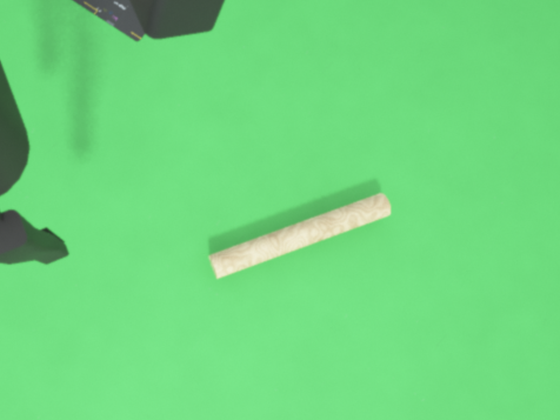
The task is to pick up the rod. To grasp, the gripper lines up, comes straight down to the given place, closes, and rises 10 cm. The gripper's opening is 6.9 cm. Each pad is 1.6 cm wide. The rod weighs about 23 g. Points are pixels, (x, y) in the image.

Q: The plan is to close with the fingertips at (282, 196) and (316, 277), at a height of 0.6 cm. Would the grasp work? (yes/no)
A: yes
